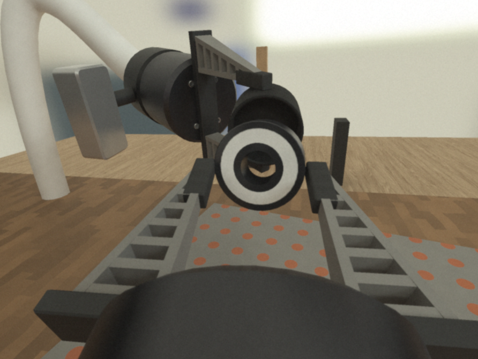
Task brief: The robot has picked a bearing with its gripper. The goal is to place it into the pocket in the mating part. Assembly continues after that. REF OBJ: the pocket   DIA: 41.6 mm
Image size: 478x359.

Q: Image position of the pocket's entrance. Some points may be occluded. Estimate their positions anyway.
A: [265, 133]

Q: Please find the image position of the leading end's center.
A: [262, 161]

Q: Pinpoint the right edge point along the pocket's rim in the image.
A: [299, 134]

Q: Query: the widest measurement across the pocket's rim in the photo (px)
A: 69 px

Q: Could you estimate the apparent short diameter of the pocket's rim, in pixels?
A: 64 px

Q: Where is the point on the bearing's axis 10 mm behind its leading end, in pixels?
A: [259, 166]

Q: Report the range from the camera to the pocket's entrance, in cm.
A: 16.2 cm

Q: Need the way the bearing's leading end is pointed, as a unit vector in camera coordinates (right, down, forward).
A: [0.24, -0.27, 0.93]

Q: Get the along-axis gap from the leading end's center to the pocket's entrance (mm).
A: 35 mm

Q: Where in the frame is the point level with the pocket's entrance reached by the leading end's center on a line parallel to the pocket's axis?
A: [264, 133]

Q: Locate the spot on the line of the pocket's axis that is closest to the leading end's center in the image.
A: [263, 161]

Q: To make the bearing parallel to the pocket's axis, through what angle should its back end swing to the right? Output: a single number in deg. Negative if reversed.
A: 8

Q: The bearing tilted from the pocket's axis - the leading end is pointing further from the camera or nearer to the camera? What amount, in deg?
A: Further, 17°

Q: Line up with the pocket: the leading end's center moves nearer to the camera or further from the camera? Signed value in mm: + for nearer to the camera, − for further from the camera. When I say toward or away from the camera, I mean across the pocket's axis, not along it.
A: 0

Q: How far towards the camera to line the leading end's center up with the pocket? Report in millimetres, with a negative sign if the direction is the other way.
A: 0
